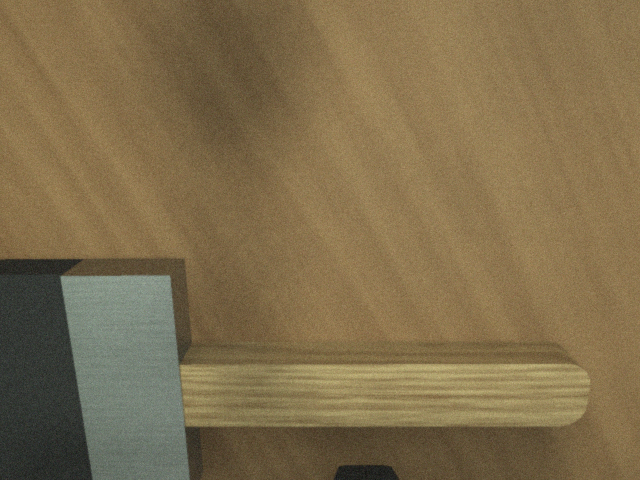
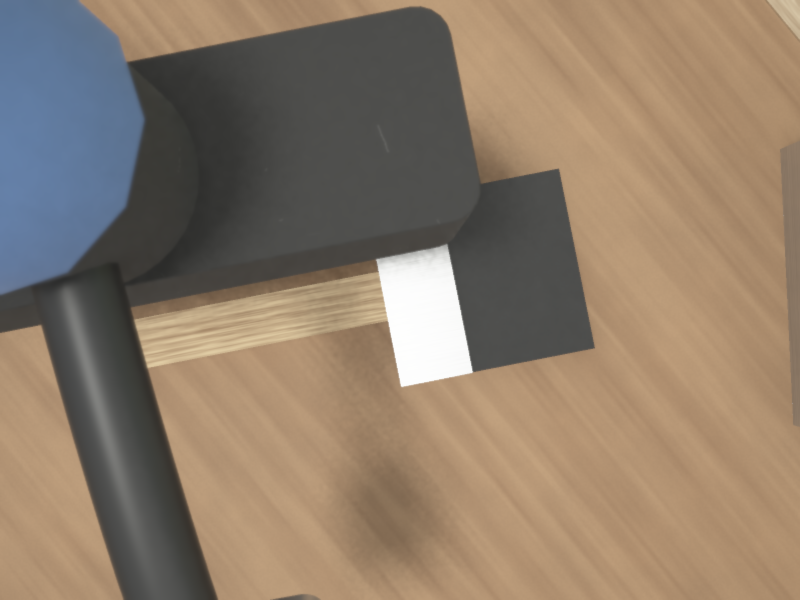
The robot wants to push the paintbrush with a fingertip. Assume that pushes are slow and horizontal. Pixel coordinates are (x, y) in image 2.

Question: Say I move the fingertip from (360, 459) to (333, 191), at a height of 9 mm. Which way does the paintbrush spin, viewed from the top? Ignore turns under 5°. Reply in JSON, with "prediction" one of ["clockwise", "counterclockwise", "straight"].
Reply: {"prediction": "clockwise"}
